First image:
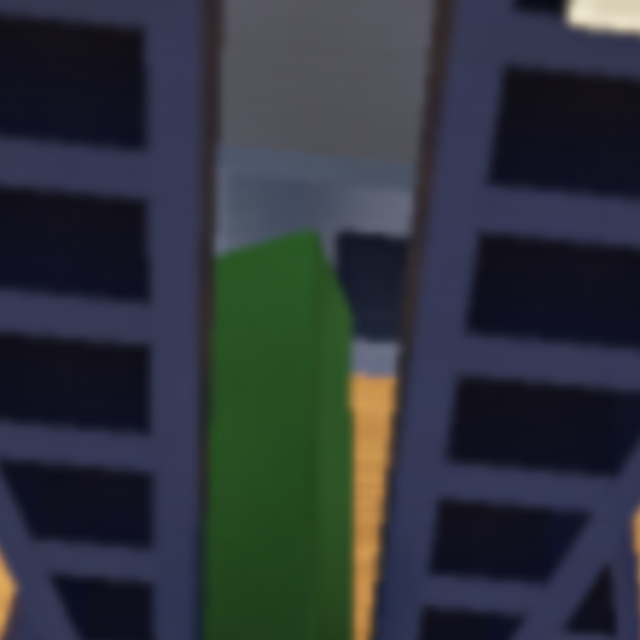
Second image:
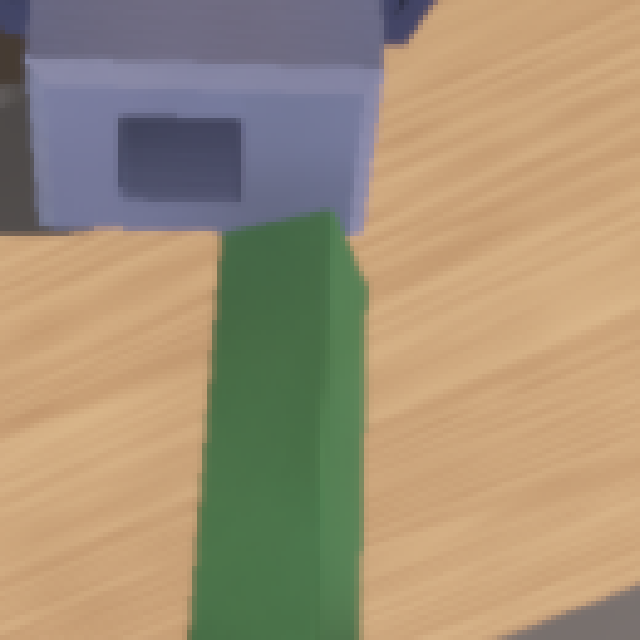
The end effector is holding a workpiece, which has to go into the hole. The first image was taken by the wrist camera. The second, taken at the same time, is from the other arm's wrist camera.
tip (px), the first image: [278, 292]
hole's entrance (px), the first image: [392, 290]
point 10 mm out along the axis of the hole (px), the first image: [388, 378]
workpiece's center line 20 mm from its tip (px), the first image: [276, 498]
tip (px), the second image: [294, 261]
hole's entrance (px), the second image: [181, 160]
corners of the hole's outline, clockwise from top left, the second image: [117, 115], [245, 118], [241, 203], [119, 199]
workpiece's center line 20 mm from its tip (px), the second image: [284, 473]
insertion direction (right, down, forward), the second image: [0.00, -0.86, 0.51]
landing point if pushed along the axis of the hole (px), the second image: [294, 195]
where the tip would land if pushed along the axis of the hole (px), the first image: [282, 236]

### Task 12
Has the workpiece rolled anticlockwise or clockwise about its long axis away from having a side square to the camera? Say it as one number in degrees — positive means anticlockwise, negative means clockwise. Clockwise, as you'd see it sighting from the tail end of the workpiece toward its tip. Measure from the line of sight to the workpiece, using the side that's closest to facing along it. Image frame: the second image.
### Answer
21

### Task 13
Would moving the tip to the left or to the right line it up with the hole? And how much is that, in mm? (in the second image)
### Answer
left, 8.6 mm

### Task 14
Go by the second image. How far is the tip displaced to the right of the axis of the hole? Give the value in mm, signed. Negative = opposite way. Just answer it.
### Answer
8.6

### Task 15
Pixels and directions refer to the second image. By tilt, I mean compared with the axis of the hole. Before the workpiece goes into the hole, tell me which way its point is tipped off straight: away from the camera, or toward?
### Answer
Away

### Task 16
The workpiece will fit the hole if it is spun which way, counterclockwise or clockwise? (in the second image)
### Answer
clockwise

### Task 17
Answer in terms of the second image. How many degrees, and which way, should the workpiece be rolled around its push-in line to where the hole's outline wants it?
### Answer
22° clockwise.

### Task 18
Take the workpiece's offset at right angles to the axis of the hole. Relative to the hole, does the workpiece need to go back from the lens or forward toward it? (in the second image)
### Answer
Forward toward the lens, 3.8 mm.

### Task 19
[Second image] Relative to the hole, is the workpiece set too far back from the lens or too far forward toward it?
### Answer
Too far back from the lens, 3.8 mm.

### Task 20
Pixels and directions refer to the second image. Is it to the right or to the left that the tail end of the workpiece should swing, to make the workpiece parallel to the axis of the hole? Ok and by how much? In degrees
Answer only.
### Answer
right, 3°

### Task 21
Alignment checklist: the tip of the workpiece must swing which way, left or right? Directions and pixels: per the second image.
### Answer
left
